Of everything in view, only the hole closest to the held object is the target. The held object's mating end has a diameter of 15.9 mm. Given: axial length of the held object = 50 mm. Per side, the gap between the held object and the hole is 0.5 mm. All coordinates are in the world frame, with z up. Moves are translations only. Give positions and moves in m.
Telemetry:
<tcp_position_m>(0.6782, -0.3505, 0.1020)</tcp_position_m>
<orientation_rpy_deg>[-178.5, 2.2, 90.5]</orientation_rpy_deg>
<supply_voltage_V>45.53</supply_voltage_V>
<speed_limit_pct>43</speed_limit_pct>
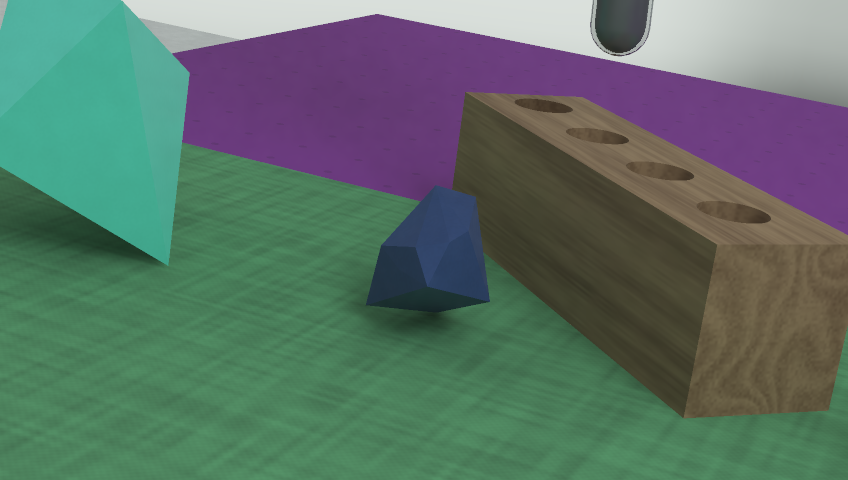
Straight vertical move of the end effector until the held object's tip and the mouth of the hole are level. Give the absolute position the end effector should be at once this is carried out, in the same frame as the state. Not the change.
(0.6782, -0.3505, 0.0809)
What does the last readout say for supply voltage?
45.53 V
